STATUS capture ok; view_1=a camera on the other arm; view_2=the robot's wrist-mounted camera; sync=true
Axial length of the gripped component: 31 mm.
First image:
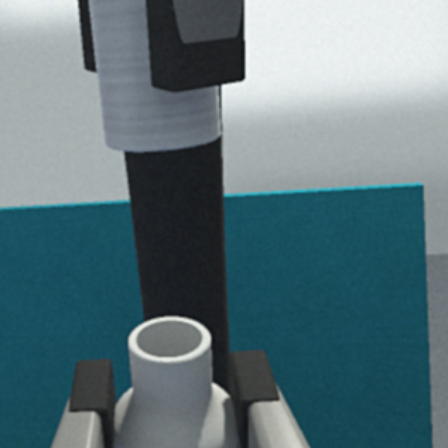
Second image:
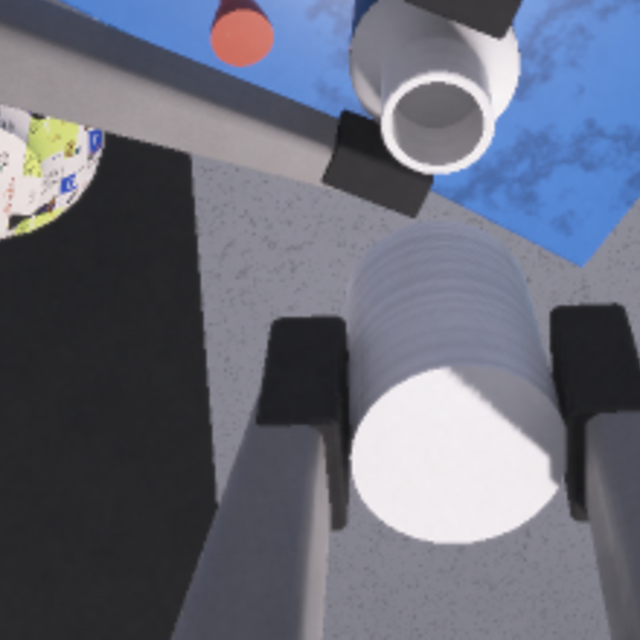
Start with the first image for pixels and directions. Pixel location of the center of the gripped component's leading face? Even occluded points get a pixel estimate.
(162, 139)
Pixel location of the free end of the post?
(169, 338)
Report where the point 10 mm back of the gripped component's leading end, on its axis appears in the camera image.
(158, 93)
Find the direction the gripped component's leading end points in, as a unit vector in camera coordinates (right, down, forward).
[0.09, 0.96, 0.26]
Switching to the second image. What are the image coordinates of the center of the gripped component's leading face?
(435, 298)
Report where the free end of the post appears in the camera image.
(437, 124)
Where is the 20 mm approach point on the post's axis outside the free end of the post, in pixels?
(440, 180)
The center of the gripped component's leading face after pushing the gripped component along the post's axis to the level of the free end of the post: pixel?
(428, 128)
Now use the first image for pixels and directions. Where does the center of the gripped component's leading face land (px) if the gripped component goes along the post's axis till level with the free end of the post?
(175, 340)
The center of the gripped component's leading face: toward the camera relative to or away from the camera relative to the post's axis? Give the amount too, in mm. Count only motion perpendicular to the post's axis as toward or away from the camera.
toward, 1.0 mm
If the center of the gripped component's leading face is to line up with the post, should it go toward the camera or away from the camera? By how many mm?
away, 1.0 mm
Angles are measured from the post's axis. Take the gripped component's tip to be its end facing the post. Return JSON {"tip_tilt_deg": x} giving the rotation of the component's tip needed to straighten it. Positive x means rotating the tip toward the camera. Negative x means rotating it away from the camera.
{"tip_tilt_deg": -4}
